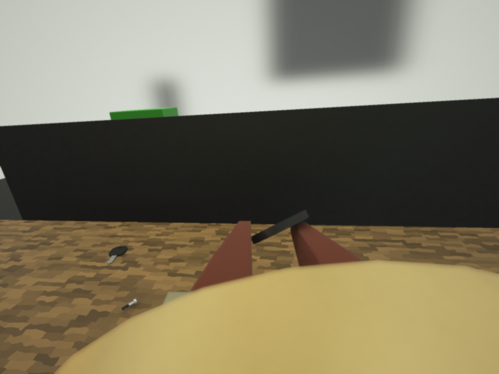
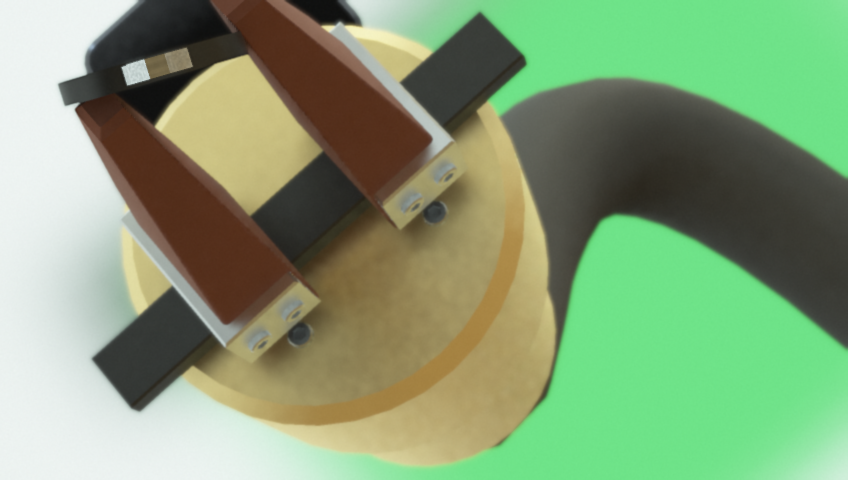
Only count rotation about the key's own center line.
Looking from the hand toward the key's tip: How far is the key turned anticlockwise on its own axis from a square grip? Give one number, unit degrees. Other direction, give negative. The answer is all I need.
25

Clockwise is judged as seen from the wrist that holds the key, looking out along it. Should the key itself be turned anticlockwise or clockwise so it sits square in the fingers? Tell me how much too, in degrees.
25° clockwise

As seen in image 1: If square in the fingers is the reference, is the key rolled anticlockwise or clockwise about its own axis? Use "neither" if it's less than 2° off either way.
anticlockwise

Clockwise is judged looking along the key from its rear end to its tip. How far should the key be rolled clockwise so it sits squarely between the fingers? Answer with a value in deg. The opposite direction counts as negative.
25
